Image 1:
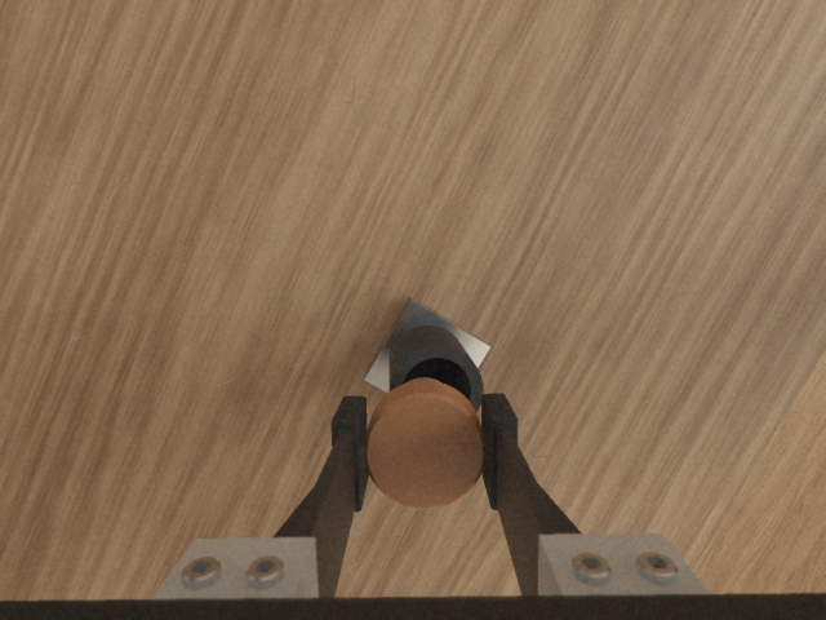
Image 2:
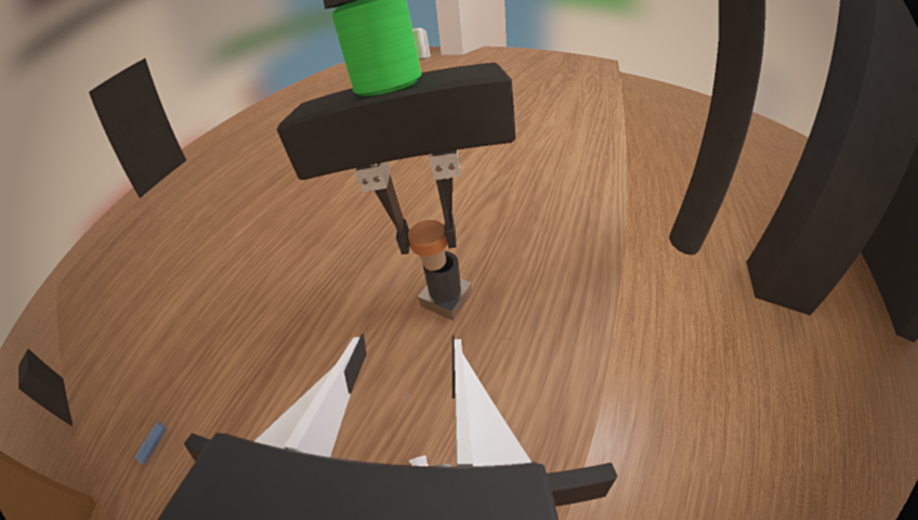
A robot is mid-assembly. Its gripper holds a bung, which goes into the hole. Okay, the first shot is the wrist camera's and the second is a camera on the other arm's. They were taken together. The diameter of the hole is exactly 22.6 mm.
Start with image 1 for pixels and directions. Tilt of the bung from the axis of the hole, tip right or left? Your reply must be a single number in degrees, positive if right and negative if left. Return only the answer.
4
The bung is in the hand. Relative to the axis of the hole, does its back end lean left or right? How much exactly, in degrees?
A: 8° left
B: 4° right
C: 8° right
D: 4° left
D
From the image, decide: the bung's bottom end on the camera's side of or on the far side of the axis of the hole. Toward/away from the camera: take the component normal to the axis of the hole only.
Far side
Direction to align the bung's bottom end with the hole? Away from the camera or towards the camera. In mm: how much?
Towards, 1.8 mm
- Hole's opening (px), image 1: (436, 391)
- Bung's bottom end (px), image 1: (423, 406)
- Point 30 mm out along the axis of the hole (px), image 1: (448, 427)
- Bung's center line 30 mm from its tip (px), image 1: (424, 447)
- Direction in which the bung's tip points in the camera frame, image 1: [0.02, -0.15, 0.99]
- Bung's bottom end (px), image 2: (434, 261)
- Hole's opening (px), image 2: (440, 263)
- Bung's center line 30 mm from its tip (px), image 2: (427, 235)
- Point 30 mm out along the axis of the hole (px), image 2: (436, 237)
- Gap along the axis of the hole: 5.5 mm
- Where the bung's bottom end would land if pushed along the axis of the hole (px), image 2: (435, 266)
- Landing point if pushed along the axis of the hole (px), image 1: (422, 401)
